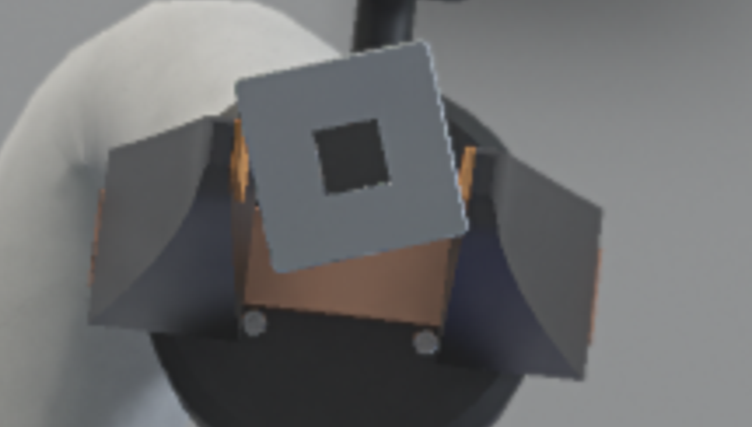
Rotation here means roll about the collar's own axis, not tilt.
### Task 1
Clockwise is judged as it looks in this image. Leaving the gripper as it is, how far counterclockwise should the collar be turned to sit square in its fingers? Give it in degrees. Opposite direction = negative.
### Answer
-19
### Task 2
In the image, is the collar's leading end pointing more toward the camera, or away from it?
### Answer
Toward
